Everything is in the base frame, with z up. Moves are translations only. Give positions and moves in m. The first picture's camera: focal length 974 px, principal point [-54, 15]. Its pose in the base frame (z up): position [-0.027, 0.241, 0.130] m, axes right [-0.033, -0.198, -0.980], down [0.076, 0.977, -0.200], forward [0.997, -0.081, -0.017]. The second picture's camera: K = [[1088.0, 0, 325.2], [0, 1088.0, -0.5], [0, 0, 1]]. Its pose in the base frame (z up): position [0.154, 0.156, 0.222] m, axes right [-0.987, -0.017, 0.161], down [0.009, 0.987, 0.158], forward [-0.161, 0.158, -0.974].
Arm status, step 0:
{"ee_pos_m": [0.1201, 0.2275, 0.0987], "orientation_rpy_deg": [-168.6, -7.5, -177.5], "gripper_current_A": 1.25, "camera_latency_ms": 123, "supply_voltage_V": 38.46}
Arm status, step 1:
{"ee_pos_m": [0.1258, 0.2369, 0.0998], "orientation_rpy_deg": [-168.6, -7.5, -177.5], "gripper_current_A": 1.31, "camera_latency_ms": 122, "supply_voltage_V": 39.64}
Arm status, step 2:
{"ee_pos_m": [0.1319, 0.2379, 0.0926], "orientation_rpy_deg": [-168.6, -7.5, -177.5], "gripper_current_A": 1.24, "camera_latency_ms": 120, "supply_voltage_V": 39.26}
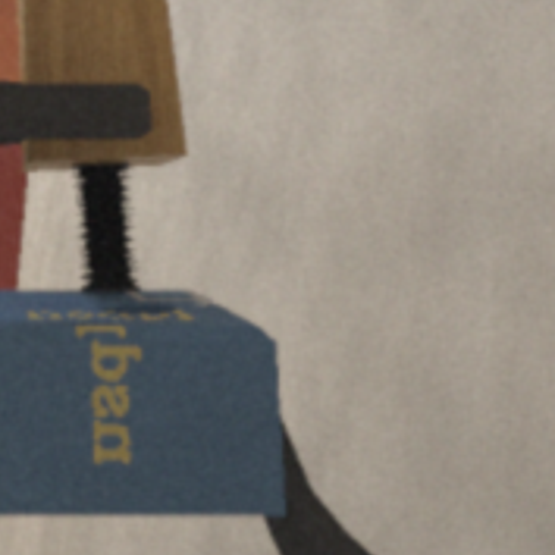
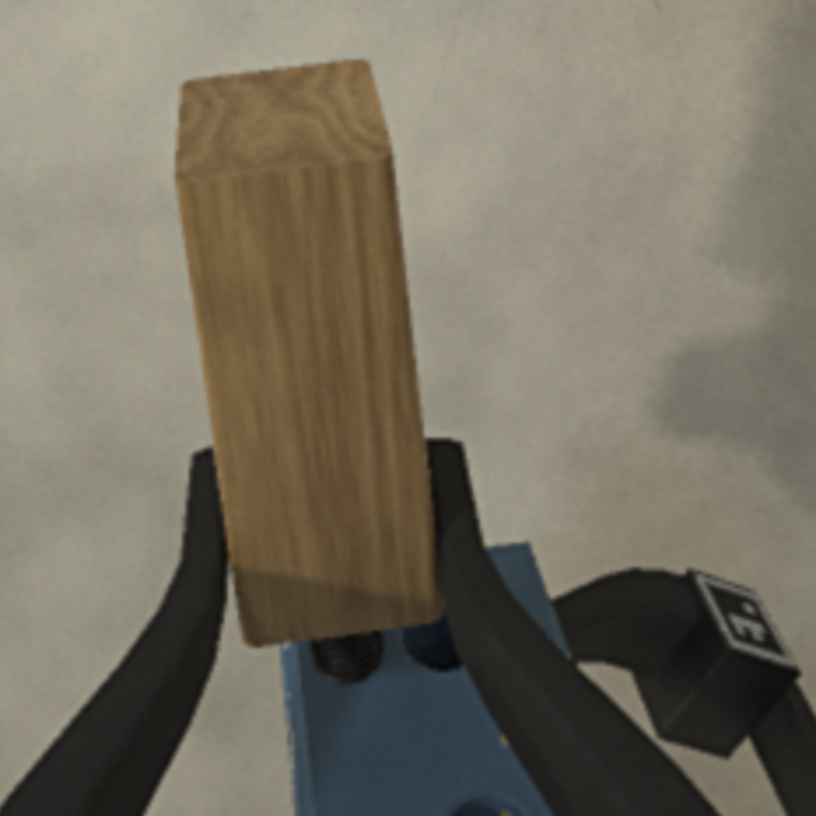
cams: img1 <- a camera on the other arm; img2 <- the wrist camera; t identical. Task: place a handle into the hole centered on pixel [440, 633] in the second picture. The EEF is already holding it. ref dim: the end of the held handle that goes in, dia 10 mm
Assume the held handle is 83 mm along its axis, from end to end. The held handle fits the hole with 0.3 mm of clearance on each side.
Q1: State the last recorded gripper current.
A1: 1.24 A

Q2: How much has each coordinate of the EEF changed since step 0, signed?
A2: [0.0118, 0.0104, -0.0061]

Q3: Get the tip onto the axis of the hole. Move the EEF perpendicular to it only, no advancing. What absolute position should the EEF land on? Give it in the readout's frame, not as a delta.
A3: [0.1189, 0.2368, 0.0918]
